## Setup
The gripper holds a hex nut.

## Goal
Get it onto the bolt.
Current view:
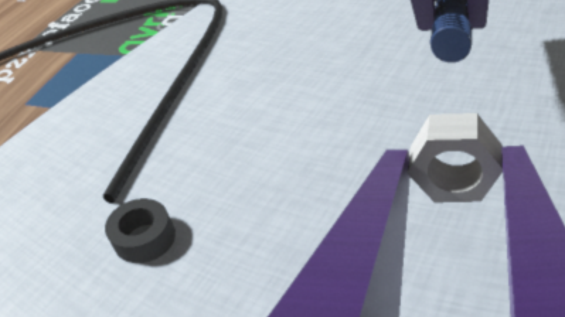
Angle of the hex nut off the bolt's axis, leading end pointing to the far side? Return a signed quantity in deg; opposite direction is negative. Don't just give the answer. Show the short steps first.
If it were straight, the hex nut would be seen about 38° from end-on
It's seen about 38° from end-on
Its back end leans 38 - 38 = 0°
Answer: 0
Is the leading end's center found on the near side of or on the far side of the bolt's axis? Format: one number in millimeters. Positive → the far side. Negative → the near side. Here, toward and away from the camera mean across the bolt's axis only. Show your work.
Leading end at [456, 145], bolt at [450, 45]
Gap along the axis ≈ 29.2 mm
Pushed straight on, it lands at [459, 83]
Its miss has a component of 36.9 px to the far side
Scale that way ≈ 3.07 px/mm
Offset = 36.9 / 3.07 = 12.0 mm
Answer: +12.0
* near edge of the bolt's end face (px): [452, 26]
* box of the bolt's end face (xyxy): [430, 27, 471, 63]
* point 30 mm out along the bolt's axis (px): [445, 105]
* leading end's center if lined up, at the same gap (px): [445, 103]
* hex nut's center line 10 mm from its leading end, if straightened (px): [454, 171]
